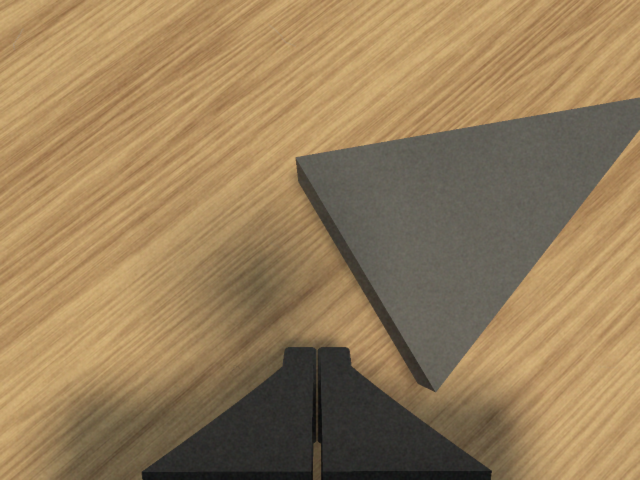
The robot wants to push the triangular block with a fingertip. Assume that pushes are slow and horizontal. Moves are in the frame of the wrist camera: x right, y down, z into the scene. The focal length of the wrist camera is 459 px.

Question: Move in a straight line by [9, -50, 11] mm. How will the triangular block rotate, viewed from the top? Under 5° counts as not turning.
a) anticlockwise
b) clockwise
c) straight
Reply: b

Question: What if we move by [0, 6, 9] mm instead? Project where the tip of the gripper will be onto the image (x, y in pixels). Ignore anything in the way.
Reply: [317, 387]
